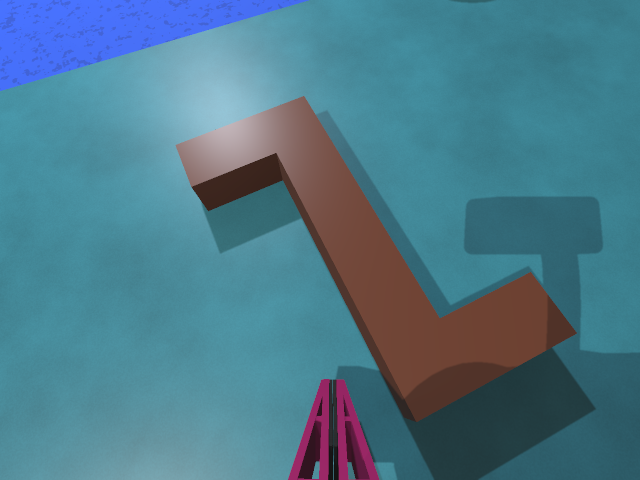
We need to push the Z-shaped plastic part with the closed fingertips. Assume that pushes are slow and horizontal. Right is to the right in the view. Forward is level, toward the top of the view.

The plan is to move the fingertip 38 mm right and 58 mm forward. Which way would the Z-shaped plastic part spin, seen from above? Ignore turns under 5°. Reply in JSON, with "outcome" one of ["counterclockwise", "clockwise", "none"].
{"outcome": "counterclockwise"}

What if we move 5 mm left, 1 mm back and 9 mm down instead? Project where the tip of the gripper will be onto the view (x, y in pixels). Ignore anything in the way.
(321, 397)
